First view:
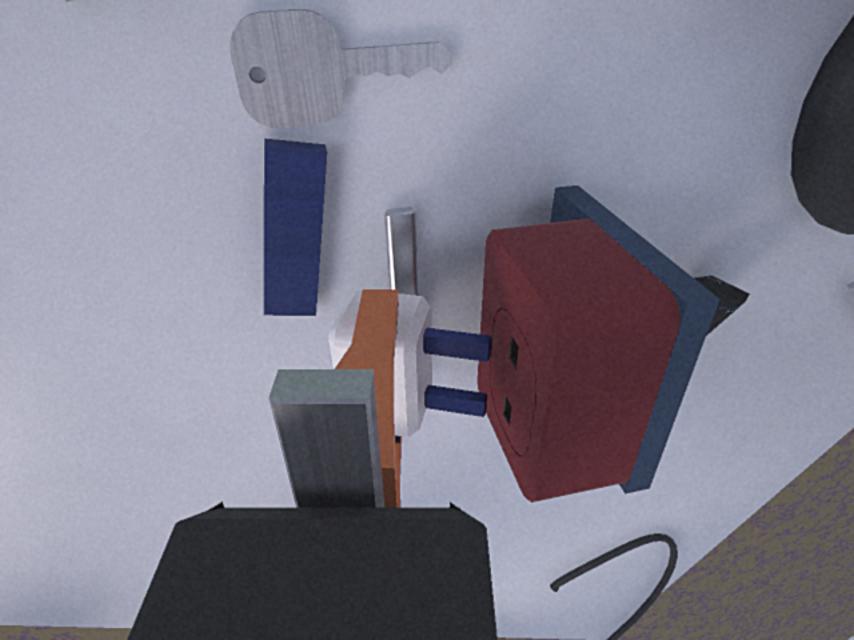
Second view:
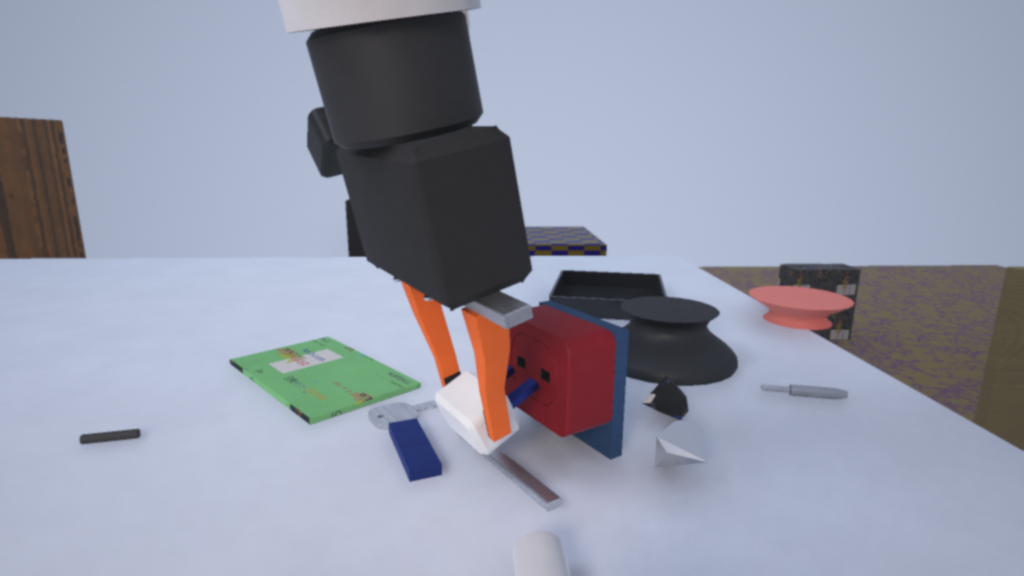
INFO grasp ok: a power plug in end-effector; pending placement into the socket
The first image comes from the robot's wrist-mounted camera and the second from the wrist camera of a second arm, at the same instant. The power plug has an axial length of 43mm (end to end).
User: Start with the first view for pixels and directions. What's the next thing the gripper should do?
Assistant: Tilt the power plug's tail end 18° toward the bottom of the picture and 19° nearer to the camera, pivoting on its tip. Shift the power plug 0.21 cm toward the bottom of the picture and 0.12 cm nearer to the camera. Then guide it straight in.
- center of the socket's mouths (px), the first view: (510, 382)
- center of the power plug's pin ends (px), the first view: (488, 378)
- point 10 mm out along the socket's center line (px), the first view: (476, 388)
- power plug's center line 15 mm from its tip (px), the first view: (437, 371)
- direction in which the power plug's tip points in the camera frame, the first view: [0.98, 0.12, -0.18]
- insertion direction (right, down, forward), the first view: [0.97, -0.14, 0.18]
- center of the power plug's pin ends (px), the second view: (522, 374)
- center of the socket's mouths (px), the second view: (532, 368)
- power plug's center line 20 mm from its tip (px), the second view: (493, 398)
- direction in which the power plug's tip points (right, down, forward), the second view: [0.76, -0.53, 0.37]
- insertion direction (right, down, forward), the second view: [0.84, -0.13, 0.53]
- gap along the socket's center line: 0.57 cm
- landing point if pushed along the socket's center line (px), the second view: (532, 372)
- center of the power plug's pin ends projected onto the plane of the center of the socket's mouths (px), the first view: (507, 375)
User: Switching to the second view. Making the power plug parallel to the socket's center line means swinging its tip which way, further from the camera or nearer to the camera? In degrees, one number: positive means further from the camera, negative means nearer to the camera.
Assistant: 12
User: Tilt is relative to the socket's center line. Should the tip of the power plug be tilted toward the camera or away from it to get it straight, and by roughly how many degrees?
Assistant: Away from the camera, 12°
